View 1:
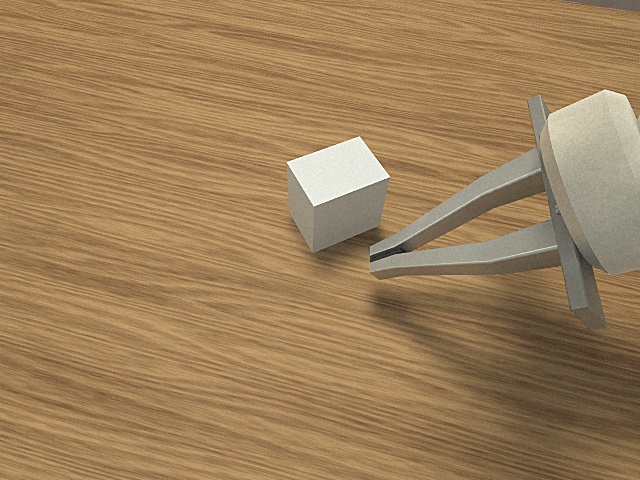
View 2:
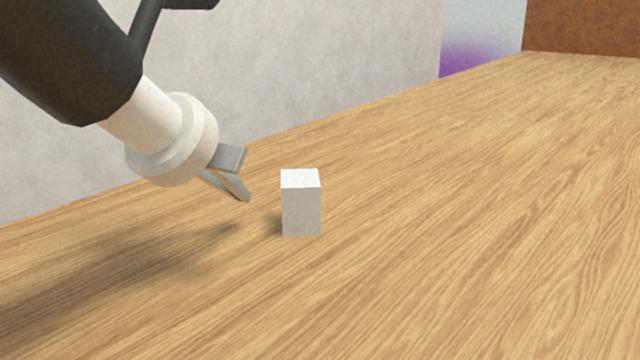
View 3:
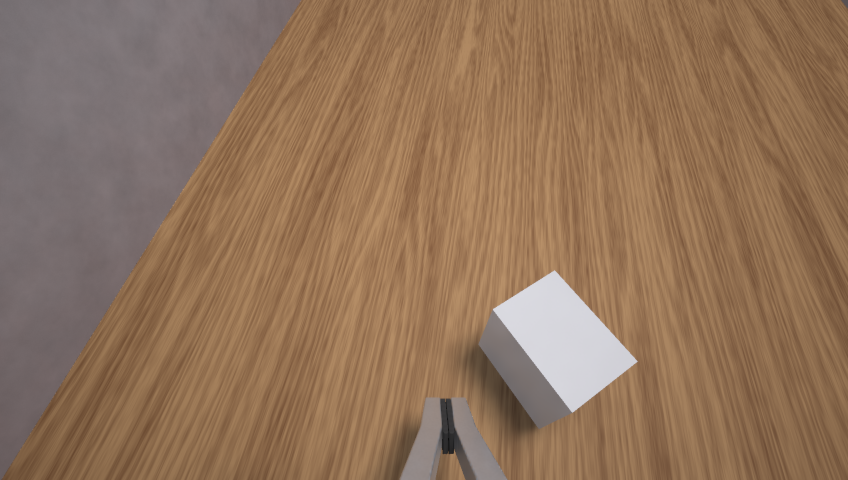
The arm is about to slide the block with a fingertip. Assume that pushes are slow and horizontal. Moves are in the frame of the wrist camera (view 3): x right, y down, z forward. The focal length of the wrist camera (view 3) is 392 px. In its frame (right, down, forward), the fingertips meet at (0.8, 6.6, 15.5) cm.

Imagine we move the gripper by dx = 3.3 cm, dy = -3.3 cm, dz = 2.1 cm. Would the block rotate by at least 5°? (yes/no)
yes

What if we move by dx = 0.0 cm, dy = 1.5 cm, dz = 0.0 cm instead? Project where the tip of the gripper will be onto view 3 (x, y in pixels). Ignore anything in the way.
(445, 446)

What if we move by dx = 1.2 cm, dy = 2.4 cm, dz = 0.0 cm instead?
(476, 468)

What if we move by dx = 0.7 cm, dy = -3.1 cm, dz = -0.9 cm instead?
(464, 334)

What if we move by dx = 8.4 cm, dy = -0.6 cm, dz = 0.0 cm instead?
(658, 394)

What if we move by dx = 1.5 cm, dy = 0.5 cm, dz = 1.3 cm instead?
(477, 406)
